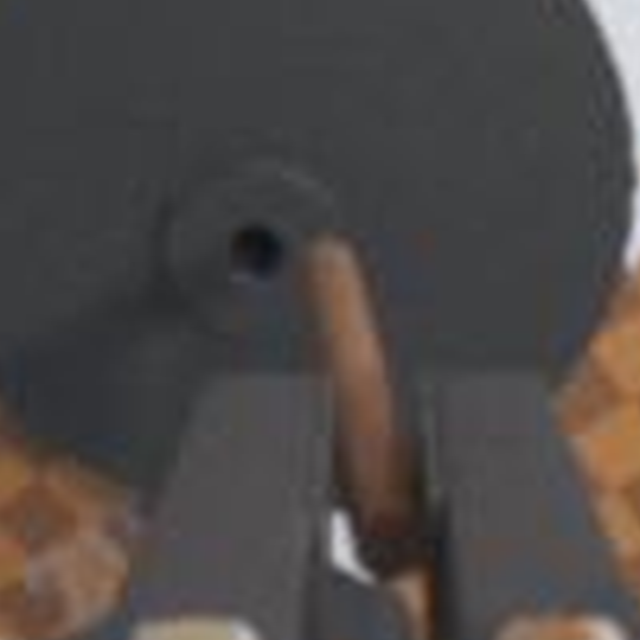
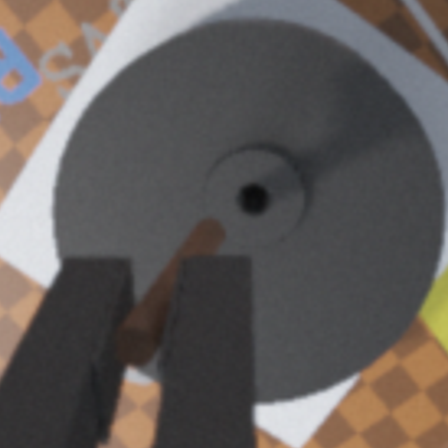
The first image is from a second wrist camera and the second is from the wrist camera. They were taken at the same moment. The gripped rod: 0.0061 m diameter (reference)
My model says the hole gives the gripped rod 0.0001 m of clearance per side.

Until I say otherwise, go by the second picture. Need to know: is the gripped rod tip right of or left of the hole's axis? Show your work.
Tip at (209, 233), hole at (254, 199)
Gap along the axis ≈ 13.1 mm
Pushed straight in, it lands at (214, 216)
Its miss has a component of 39.8 px left
Scale that way ≈ 4.91 px/mm
Offset = 39.8 / 4.91 = 8.1 mm
Answer: Left

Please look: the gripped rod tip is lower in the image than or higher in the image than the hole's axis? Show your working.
Tip at (209, 233), hole at (254, 199)
Gap along the axis ≈ 13.1 mm
Pushed straight in, it lands at (214, 216)
Its miss has a component of 16.8 px down in the image
Scale that way ≈ 4.77 px/mm
Offset = 16.8 / 4.77 = 3.5 mm
Answer: Lower

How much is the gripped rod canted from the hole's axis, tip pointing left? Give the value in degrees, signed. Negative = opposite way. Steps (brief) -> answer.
Tip at (209, 233)
50 mm back along its center line: (146, 328)
If it were straight, that would be at (182, 329)
The difference has a component of 36.7 px left
At about 6.98 px/mm, that's 36.7 / 6.98 = 5.3 mm
Its tail end leans asin(5.3 / 50) = 6° that way, so its tip points right
Answer: -6

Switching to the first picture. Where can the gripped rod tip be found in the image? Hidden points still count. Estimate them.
(324, 268)

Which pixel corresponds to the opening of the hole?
(254, 253)

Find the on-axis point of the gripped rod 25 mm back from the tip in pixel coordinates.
(348, 369)

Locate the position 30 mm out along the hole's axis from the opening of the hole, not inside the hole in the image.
(238, 368)

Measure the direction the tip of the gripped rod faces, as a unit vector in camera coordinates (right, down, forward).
[-0.12, -0.43, 0.89]

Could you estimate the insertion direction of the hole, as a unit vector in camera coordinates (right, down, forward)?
[-0.01, -0.43, 0.90]

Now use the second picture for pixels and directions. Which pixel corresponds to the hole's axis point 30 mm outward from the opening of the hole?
(248, 240)

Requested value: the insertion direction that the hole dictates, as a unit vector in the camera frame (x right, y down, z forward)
[0.01, -0.32, 0.95]

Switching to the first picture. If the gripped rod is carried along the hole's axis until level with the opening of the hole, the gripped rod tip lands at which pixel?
(326, 223)
